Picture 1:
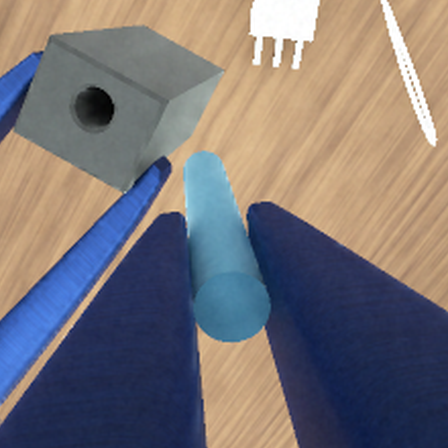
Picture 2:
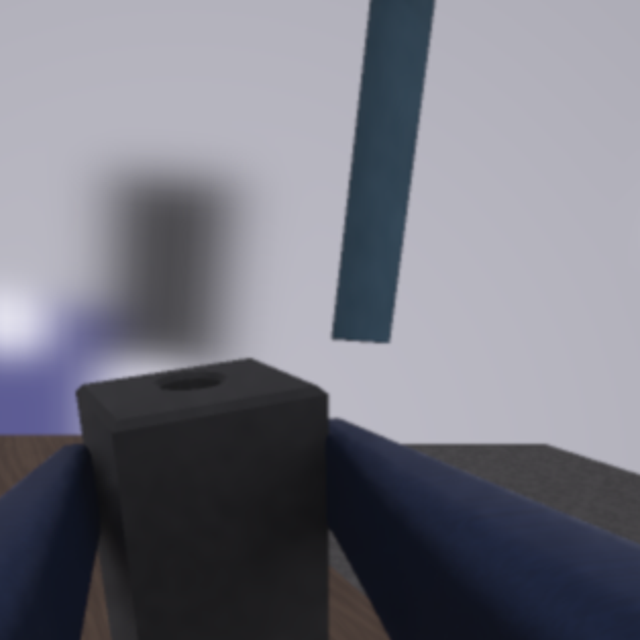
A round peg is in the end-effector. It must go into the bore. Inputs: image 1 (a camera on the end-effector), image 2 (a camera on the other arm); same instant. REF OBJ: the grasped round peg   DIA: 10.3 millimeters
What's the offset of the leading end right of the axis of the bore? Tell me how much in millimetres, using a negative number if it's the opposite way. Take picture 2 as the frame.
29
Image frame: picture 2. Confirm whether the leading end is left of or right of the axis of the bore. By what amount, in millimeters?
right, 29 mm
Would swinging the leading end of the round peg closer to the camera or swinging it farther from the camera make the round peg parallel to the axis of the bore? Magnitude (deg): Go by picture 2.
farther, 11°
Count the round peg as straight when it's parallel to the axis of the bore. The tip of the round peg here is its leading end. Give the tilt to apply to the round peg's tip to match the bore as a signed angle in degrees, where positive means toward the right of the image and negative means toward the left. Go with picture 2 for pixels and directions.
+7°
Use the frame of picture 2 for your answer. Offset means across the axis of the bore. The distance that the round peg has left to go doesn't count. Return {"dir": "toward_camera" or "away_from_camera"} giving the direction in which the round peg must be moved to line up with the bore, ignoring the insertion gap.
{"dir": "toward_camera"}
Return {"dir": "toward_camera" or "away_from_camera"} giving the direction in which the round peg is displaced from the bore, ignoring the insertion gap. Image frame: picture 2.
{"dir": "away_from_camera"}
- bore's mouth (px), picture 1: (93, 108)
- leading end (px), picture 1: (203, 171)
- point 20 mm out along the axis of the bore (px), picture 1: (63, 120)
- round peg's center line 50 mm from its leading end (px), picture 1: (216, 230)
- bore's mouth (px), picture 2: (190, 380)
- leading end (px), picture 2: (360, 341)
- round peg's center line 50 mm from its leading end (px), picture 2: (399, 24)
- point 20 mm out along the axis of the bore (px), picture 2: (180, 252)
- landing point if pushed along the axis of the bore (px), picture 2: (359, 352)
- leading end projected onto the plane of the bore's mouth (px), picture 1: (205, 169)
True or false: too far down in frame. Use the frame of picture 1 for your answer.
True
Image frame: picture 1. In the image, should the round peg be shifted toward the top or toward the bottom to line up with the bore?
Toward the top
